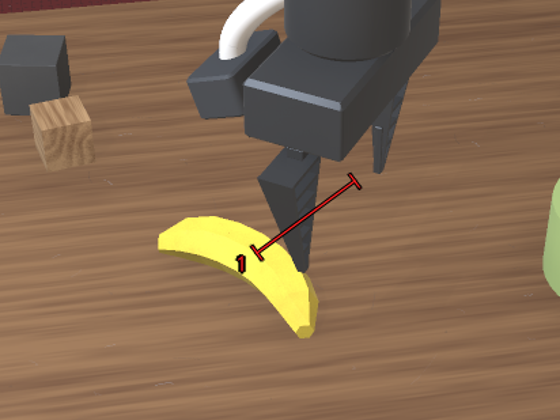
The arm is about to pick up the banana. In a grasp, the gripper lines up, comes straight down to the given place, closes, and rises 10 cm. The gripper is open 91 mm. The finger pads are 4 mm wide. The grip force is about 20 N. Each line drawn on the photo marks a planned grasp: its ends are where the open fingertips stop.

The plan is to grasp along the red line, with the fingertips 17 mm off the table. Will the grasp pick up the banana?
No.
